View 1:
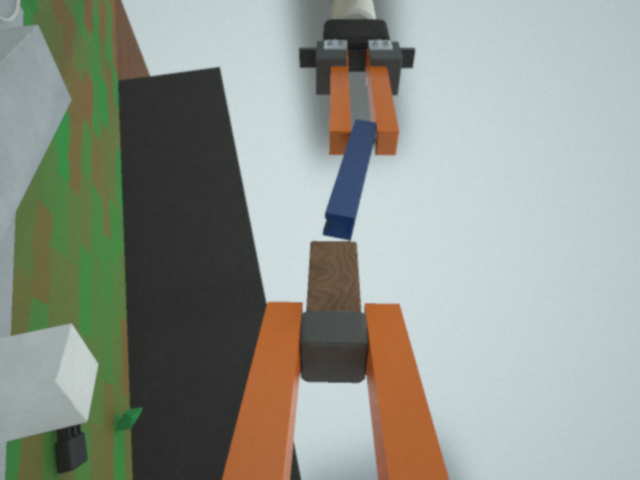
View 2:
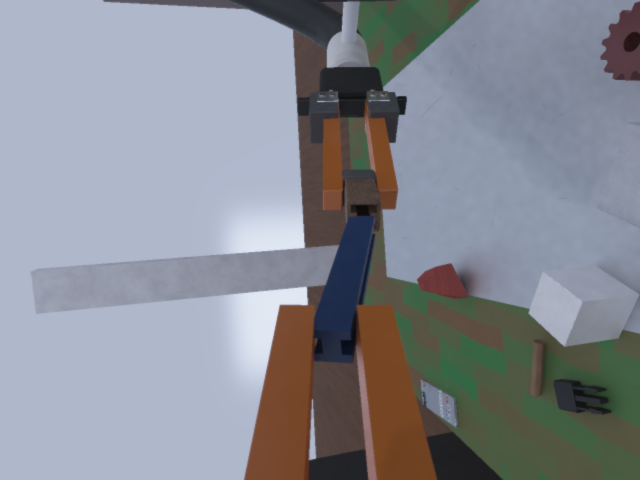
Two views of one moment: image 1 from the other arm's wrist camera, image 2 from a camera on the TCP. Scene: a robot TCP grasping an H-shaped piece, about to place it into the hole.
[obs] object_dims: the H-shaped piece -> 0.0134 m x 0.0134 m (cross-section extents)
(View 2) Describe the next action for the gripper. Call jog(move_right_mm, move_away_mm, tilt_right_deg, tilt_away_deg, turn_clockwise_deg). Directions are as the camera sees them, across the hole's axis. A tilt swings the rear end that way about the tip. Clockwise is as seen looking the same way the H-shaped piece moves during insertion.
jog(1.7, 2.5, 10, 3, 5)

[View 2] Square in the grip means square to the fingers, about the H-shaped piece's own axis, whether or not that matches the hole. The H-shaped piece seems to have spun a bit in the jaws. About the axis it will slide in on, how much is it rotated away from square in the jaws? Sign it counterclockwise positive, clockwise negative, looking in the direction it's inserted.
5°

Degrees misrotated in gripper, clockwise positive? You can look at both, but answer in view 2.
-5°
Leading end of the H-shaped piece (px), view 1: (338, 226)
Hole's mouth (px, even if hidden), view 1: (333, 258)
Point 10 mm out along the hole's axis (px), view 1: (333, 243)
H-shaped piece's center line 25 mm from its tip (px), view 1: (346, 195)
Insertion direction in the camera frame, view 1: [-0.02, 0.64, -0.77]
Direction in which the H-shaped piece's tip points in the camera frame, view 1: [-0.20, 0.64, -0.74]
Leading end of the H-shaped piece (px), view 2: (362, 227)
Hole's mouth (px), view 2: (363, 216)
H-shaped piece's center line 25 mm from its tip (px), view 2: (356, 249)
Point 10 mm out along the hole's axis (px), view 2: (365, 224)
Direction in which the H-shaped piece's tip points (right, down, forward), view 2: [0.20, -0.45, 0.87]
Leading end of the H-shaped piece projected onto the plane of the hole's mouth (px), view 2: (359, 213)
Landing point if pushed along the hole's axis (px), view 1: (338, 254)

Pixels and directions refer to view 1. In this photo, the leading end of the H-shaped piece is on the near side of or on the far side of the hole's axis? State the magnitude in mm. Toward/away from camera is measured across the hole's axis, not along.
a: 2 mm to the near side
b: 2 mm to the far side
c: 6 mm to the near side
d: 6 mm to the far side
a
